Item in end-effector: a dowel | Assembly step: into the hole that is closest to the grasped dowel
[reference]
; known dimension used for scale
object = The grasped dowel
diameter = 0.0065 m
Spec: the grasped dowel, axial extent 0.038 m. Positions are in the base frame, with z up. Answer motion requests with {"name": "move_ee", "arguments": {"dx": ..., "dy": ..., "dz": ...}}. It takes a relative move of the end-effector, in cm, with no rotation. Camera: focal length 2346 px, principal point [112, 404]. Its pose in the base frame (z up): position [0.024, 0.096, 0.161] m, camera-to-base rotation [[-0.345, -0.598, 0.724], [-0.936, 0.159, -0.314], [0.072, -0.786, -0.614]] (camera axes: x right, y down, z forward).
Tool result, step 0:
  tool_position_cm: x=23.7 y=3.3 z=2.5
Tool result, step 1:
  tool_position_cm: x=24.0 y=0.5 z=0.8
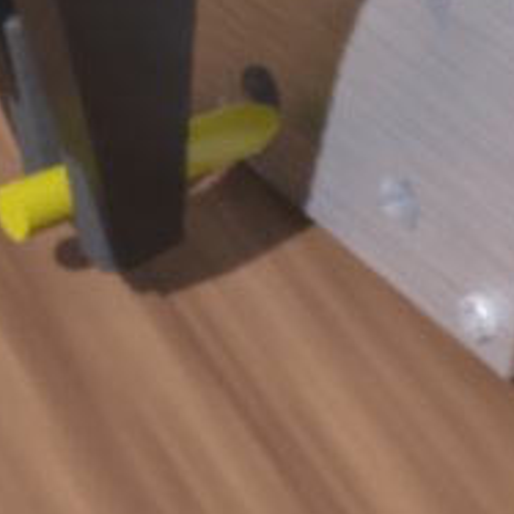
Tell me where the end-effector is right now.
x=24.0 y=0.5 z=0.8
